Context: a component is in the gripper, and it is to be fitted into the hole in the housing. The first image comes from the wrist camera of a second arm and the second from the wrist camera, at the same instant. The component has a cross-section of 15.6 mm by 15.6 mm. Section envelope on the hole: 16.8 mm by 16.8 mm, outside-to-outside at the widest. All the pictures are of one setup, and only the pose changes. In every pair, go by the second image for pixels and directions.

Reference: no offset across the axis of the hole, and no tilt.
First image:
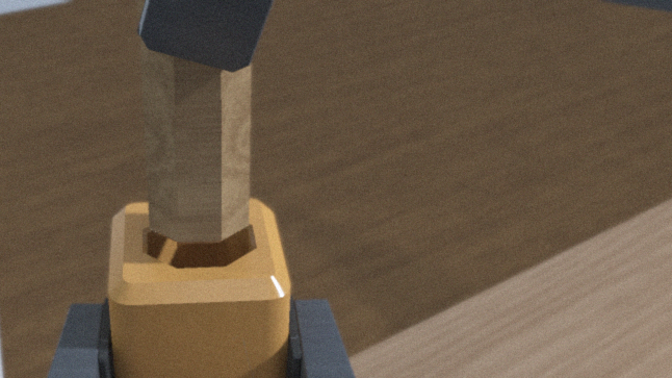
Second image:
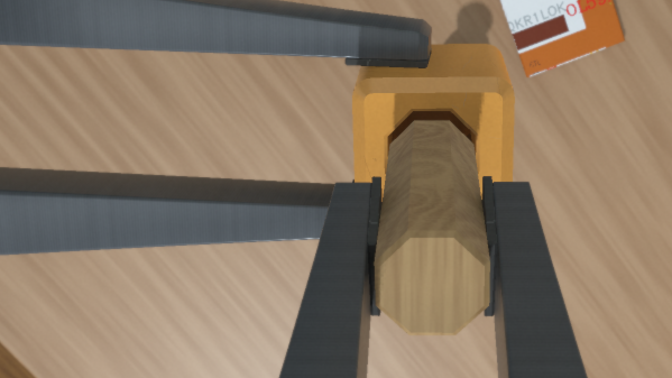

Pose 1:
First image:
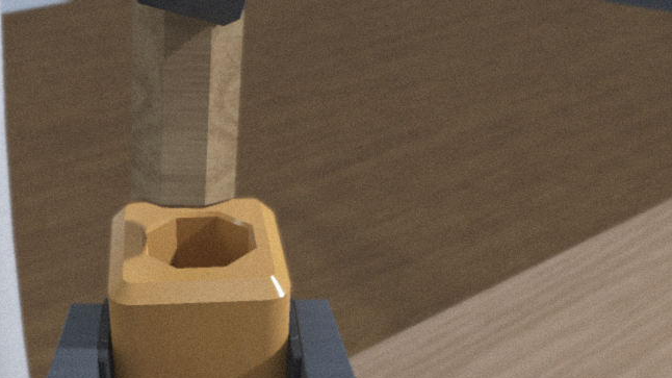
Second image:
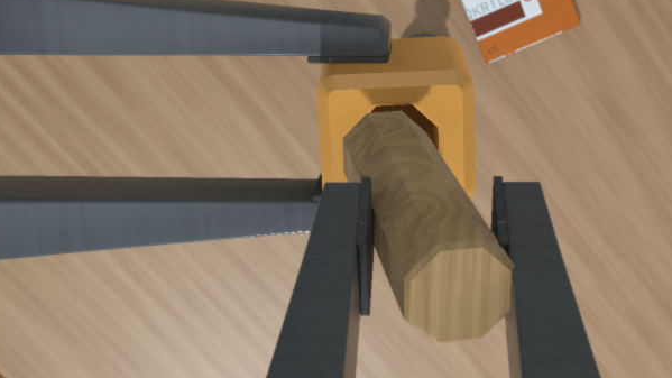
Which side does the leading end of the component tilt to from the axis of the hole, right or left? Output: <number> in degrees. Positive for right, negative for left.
-10

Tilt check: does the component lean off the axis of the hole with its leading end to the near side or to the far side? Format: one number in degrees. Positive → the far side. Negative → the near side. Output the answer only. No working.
-3
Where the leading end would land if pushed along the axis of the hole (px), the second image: (383, 135)
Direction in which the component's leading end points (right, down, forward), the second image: [-0.18, -0.39, 0.90]

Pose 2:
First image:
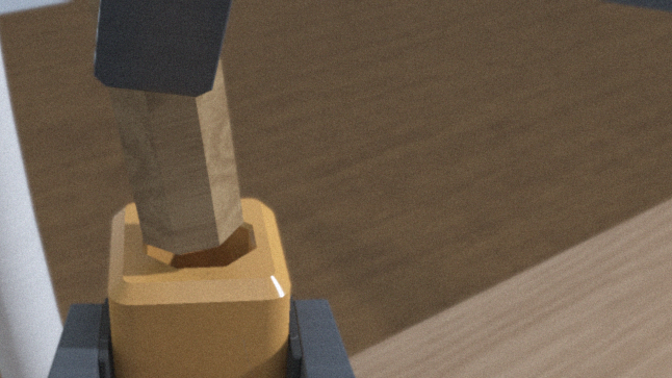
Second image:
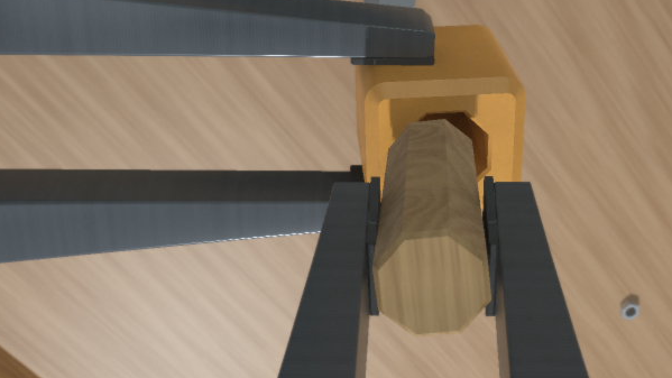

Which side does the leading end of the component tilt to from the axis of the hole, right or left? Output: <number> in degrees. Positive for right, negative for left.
5

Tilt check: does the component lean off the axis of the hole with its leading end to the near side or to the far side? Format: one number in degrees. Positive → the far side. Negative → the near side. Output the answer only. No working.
10
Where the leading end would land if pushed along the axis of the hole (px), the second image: (428, 150)
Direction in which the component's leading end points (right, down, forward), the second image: [0.04, -0.34, 0.94]
